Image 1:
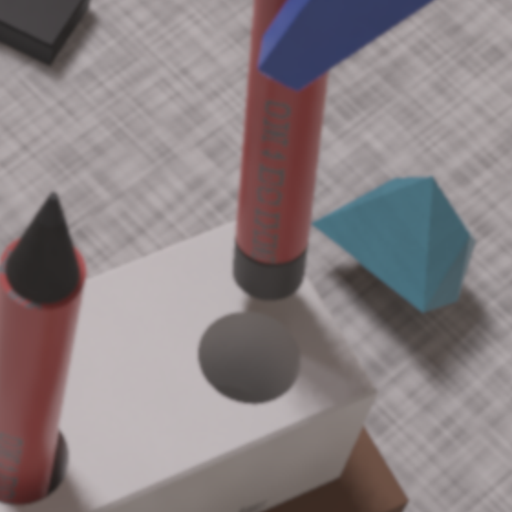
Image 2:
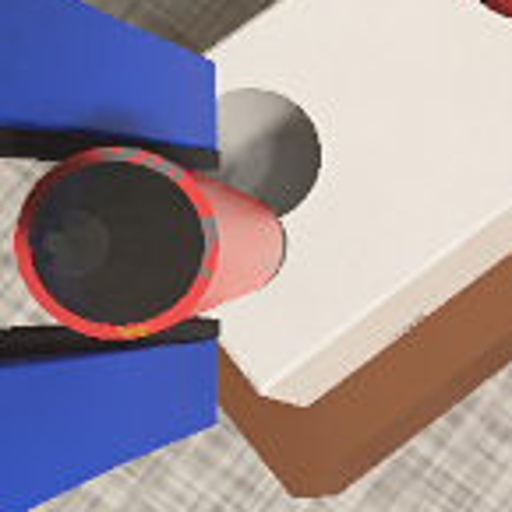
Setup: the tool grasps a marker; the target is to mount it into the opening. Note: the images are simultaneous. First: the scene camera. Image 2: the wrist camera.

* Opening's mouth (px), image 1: [249, 357]
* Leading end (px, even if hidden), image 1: [267, 276]
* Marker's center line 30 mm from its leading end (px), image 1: [280, 146]
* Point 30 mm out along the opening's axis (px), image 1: [281, 263]
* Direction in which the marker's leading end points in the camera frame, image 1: [0.01, 0.64, 0.76]
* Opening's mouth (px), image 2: [250, 155]
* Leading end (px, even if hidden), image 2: [235, 244]
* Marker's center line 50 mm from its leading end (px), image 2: [183, 243]
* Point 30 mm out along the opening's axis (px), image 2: [189, 92]
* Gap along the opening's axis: 6.2 mm
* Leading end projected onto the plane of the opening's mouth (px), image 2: [246, 252]
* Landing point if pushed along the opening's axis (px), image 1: [261, 295]
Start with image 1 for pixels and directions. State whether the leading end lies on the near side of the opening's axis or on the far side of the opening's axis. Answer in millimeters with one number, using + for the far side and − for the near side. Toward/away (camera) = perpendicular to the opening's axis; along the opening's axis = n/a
+11.4
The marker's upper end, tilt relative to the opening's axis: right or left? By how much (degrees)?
Left, 8 degrees
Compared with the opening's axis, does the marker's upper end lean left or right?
Left
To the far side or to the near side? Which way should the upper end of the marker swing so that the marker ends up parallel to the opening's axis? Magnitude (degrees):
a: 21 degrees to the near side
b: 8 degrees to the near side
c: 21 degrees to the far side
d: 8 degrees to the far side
b
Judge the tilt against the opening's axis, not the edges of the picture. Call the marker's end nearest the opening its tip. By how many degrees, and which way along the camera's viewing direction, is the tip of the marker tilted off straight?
8° toward the camera
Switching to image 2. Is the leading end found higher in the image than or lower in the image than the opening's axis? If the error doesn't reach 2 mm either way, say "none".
Lower
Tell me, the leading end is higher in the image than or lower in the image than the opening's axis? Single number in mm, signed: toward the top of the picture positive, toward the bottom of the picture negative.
-11.4
